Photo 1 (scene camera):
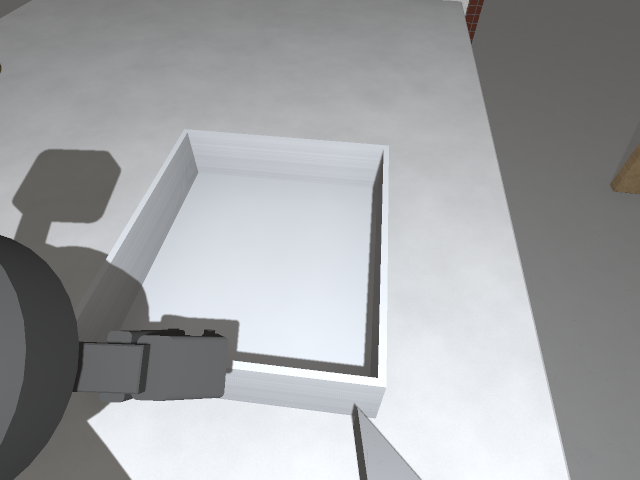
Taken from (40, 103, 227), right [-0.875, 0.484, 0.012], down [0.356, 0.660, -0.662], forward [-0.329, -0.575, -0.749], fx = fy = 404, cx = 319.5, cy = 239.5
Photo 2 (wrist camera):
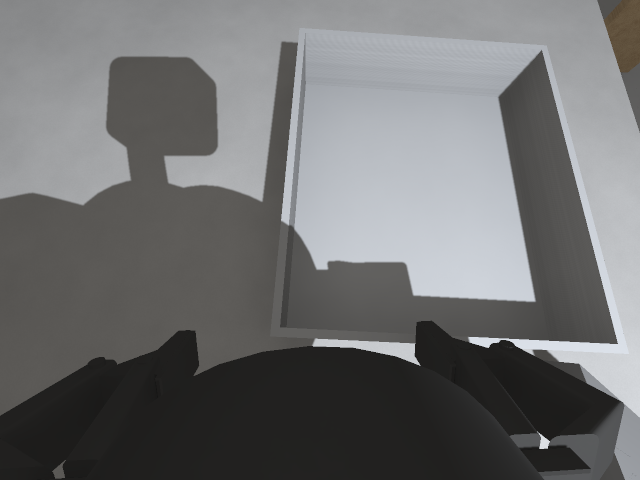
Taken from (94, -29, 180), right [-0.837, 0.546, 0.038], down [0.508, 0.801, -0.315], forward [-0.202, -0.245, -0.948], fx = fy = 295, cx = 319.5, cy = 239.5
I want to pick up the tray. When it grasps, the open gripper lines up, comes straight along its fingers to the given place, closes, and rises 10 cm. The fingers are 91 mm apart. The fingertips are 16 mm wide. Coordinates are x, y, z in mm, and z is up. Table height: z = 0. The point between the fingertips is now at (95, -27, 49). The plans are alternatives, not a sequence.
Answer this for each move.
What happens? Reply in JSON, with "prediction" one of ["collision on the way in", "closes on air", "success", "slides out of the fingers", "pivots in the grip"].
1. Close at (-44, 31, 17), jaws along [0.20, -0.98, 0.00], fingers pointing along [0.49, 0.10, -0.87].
{"prediction": "success"}
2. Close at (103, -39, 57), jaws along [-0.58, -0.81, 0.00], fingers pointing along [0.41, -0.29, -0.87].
{"prediction": "closes on air"}
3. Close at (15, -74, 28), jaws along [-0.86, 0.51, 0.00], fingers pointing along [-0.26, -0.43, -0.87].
{"prediction": "collision on the way in"}
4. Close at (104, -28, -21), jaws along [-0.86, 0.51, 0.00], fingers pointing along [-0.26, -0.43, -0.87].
{"prediction": "collision on the way in"}
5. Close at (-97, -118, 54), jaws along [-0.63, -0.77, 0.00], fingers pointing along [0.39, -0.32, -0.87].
{"prediction": "closes on air"}
